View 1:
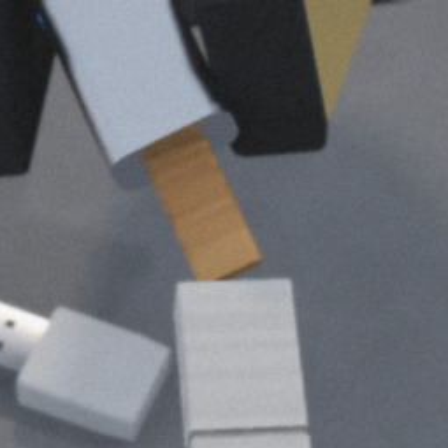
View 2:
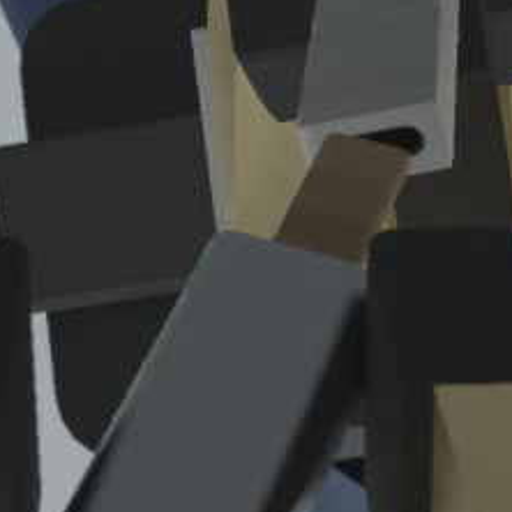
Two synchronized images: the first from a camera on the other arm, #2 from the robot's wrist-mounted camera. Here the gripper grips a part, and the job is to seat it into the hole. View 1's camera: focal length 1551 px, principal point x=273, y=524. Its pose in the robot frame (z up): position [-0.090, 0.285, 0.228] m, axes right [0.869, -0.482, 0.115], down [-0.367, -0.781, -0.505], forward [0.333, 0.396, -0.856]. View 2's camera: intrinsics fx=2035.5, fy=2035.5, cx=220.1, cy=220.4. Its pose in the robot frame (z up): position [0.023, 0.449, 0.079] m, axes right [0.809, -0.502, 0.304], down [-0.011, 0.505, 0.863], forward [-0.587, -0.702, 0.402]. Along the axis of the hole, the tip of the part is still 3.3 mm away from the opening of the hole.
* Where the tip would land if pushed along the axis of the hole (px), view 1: x=235, y=310
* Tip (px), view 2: x=369, y=148
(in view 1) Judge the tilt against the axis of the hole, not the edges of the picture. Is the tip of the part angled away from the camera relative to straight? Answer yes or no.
yes
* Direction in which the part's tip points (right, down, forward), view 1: [0.40, 0.90, -0.19]
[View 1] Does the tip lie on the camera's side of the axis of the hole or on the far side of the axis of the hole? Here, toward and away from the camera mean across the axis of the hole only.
Far side
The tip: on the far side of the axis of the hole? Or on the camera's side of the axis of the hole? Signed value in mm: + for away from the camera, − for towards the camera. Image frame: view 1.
2.0
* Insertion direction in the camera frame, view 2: [0.11, -0.57, 0.82]
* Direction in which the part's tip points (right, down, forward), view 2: [0.38, -0.70, 0.61]
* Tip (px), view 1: x=231, y=275
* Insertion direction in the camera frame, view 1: [0.10, 0.92, -0.38]
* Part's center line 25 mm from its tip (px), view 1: x=115, y=22
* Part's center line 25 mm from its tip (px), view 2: x=214, y=462
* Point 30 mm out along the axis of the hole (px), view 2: x=343, y=461
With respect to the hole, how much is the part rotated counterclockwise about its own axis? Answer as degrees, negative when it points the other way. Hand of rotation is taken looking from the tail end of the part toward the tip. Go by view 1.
-18
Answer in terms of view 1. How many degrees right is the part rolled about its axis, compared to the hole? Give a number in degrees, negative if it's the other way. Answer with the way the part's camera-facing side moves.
-18
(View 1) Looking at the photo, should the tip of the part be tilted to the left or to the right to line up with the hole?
To the left.
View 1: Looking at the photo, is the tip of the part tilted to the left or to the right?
To the right.
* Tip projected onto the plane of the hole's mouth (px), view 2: x=372, y=120
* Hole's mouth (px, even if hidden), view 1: x=231, y=297
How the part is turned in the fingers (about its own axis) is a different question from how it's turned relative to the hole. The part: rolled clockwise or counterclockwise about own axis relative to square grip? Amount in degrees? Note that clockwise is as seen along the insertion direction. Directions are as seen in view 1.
Counterclockwise, 2°
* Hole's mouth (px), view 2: x=374, y=147
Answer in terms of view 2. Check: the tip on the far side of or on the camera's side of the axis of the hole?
Camera's side
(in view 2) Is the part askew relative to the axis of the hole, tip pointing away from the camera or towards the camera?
Towards
